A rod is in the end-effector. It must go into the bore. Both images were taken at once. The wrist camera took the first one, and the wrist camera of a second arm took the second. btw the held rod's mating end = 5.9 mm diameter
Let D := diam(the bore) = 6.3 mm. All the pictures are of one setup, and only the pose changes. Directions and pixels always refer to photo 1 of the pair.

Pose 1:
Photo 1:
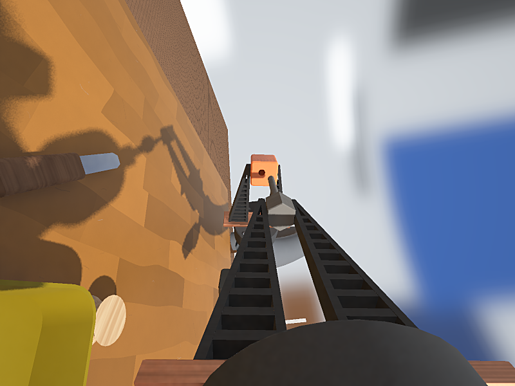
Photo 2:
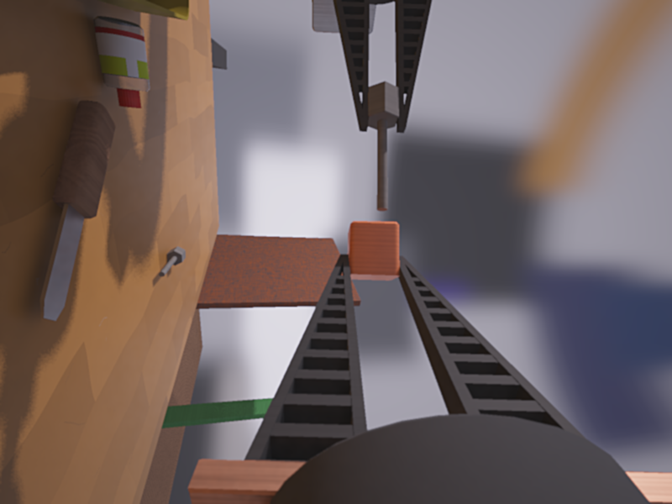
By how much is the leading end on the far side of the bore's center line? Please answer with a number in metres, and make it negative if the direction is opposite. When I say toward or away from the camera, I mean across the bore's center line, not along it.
+0.0043

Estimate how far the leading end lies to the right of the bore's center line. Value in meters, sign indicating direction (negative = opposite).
+0.0071

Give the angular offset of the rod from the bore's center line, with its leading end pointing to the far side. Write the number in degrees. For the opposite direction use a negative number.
0

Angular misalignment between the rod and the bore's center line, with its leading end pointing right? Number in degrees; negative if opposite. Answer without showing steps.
0
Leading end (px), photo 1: x=271, y=178

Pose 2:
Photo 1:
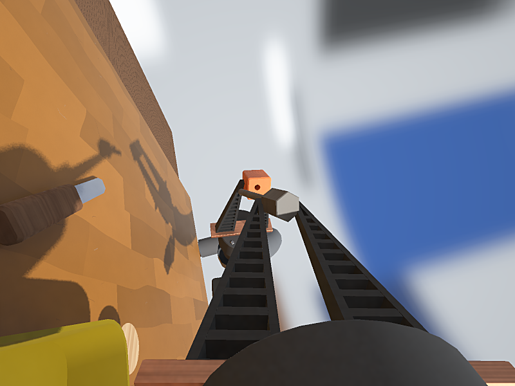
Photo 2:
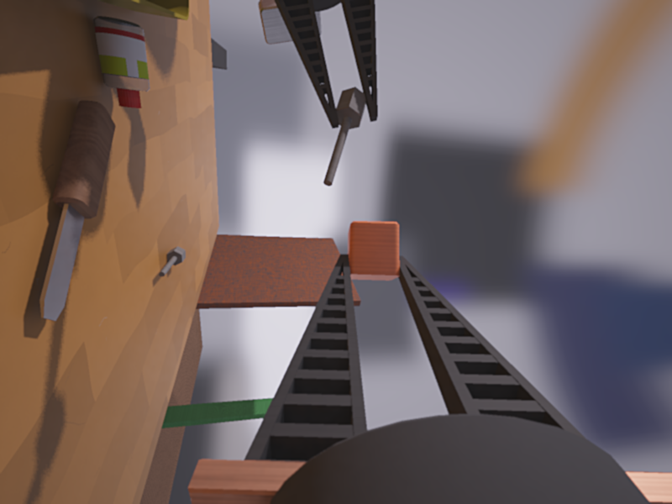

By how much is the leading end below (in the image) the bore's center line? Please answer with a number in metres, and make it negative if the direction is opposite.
-0.0089

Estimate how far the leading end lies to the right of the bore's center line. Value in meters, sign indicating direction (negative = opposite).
-0.0228

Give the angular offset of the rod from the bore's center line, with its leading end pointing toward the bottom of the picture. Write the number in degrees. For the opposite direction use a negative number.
+13

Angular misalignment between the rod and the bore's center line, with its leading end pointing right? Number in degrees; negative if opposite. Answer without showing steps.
-13
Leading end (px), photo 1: x=241, y=191

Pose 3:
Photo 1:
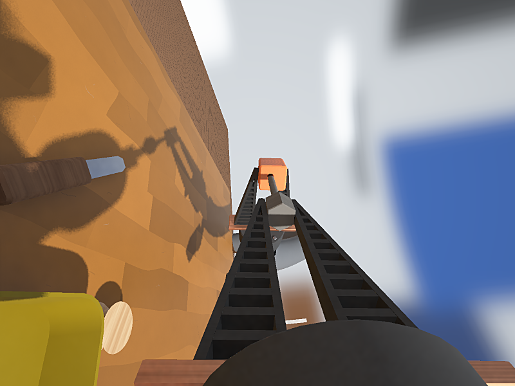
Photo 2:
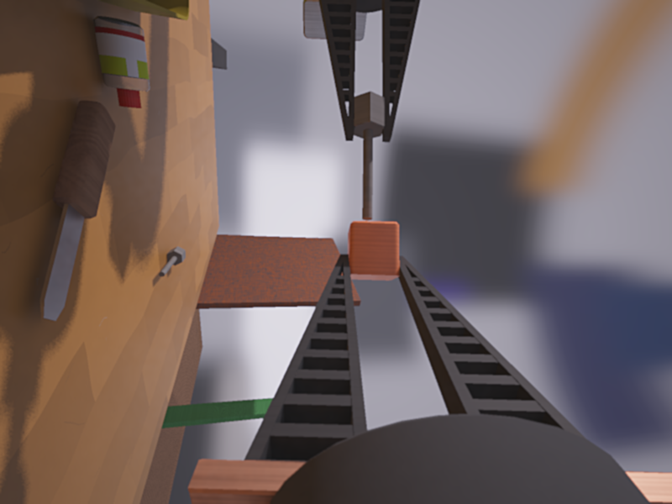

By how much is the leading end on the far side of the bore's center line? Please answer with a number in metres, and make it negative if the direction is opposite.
0.0000

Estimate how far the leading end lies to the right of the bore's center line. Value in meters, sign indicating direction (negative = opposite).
0.0000

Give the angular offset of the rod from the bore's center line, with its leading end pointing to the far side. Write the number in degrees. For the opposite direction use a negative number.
0

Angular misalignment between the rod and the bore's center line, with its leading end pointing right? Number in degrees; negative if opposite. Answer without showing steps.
0
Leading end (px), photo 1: x=270, y=178
